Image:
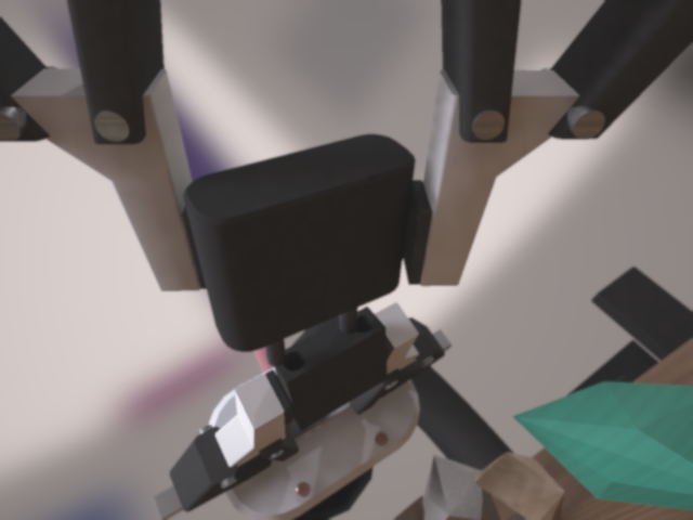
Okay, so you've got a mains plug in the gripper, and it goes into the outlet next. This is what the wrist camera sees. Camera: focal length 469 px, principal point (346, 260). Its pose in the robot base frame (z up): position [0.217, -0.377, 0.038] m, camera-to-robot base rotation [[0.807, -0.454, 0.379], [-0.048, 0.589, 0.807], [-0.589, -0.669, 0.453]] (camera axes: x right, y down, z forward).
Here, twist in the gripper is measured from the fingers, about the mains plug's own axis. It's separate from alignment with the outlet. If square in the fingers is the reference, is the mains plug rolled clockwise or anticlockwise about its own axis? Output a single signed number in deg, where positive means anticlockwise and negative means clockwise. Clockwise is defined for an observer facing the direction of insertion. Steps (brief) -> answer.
Across its tip, its midline runs from (268, 363) to (355, 325)
Square in the fingers, that would run from (264, 344) to (362, 342)
So it's rolled about 28° anticlockwise
Answer: 28

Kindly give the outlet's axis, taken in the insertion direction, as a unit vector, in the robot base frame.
[0.00, 0.98, -0.20]

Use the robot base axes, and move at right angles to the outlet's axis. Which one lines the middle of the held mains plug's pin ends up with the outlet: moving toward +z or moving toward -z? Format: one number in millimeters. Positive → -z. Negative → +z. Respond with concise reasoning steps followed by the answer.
Move to the right ≈ 3.7 mm, along [0.90, -0.09, -0.42]
Move away from the viewer ≈ 0.6 mm, along [0.43, 0.18, 0.89]
z: 3.7 × -0.42 + 0.6 × 0.89 = -1.0 mm
Answer: 1.0

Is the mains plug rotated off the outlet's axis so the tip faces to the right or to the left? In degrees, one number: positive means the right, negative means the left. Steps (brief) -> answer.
Tip at (313, 343)
30 mm back along its center line: (309, 245)
If it were straight, that would be at (294, 251)
The difference has a component of 15.6 px to the right
At about 5.2 px/mm, that's 15.6 / 5.2 = 3.0 mm
Its tail end leans asin(3.0 / 30) = 6° that way, so its tip points to the left
Answer: -6

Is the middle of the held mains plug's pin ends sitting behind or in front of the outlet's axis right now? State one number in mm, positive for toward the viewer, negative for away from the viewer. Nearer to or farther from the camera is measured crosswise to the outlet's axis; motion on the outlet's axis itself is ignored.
0.6

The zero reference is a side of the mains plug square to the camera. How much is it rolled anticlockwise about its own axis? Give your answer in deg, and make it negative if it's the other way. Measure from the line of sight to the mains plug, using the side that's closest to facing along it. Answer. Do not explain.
26

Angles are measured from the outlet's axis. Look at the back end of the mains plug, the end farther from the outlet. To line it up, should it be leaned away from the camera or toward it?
Toward it

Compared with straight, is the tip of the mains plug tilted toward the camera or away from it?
The tip is tilted 2° toward the camera.

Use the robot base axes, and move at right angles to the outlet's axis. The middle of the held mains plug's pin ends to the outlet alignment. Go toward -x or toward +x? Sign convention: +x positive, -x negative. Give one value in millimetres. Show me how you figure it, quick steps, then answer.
Move to the right ≈ 3.7 mm, along [0.90, -0.09, -0.42]
Move away from the viewer ≈ 0.6 mm, along [0.43, 0.18, 0.89]
x: 3.7 × 0.9 + 0.6 × 0.43 = 3.6 mm
Answer: 3.6

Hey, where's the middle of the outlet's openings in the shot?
(329, 341)

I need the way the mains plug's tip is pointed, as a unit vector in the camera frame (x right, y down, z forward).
[-0.02, 0.75, 0.66]

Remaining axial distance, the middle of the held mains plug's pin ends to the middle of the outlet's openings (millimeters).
1.3 mm

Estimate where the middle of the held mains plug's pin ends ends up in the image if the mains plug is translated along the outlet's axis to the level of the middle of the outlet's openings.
(314, 346)

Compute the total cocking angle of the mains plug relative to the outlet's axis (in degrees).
6
